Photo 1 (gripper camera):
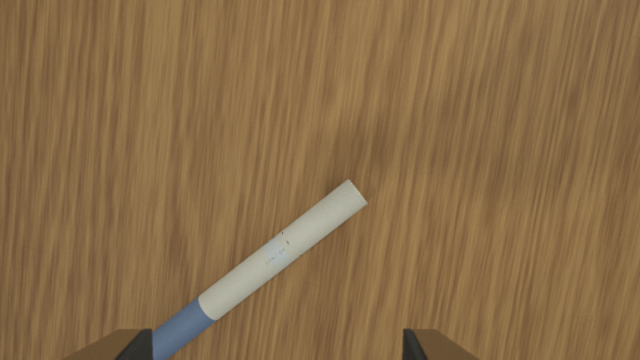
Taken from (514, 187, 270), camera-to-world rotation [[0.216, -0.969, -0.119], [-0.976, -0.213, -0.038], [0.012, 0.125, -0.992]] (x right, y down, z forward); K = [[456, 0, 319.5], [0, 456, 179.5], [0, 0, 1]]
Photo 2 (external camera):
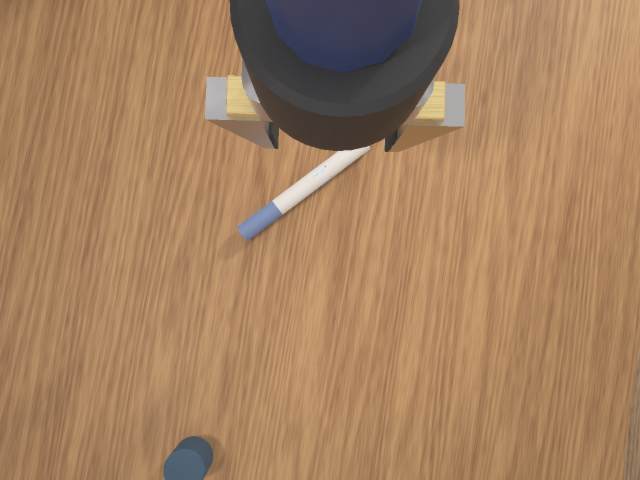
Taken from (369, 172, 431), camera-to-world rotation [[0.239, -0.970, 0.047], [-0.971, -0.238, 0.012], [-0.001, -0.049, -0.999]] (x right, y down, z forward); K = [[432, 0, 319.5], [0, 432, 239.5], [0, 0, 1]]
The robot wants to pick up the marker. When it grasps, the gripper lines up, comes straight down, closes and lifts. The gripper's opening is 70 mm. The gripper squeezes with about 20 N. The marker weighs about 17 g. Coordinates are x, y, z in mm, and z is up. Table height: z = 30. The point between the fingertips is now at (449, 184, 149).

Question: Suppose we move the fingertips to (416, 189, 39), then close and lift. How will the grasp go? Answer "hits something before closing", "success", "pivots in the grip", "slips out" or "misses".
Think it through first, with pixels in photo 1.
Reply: Open fingertips: (205, 305) and (338, 305)
Their height above the table: 9 mm
Way in: a finger hits the marker at (201, 316).
Answer: hits something before closing

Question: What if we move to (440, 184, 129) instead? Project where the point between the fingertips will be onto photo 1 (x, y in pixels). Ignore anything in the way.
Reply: (275, 349)

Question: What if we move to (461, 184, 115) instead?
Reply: (292, 272)

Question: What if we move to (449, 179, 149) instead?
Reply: (293, 356)

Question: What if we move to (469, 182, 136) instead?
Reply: (298, 272)

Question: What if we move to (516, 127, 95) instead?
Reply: (468, 152)

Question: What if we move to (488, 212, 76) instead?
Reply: (245, 170)
